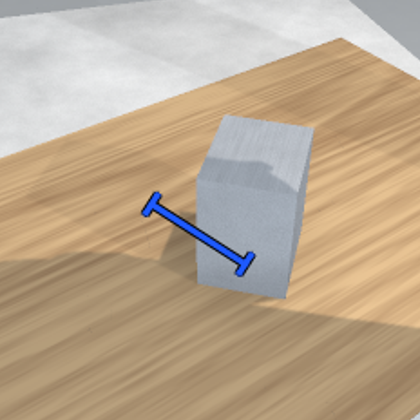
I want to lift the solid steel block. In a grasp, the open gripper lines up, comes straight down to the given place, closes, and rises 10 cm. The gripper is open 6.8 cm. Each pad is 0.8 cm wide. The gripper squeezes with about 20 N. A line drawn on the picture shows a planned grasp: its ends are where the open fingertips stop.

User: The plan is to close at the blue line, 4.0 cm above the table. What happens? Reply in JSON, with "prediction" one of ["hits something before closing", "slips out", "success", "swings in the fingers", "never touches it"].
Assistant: {"prediction": "slips out"}
